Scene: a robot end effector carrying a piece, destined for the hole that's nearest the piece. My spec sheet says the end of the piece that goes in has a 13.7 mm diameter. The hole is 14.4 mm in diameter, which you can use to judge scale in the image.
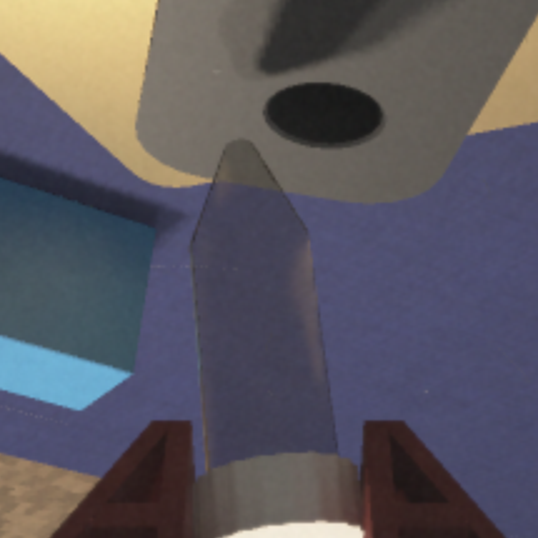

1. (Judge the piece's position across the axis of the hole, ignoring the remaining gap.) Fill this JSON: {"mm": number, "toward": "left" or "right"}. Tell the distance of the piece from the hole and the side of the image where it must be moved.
{"mm": 10.0, "toward": "right"}
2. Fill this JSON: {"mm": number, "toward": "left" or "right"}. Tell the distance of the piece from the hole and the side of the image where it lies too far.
{"mm": 10.0, "toward": "left"}
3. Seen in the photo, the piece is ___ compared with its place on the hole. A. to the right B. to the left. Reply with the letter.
B
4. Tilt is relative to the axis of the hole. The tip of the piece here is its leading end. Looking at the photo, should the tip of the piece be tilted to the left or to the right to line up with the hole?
To the right.
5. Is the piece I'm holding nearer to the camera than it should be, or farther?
It's nearer than it should be.
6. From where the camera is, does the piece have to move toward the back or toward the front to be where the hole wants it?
back
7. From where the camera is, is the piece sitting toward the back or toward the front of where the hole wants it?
front
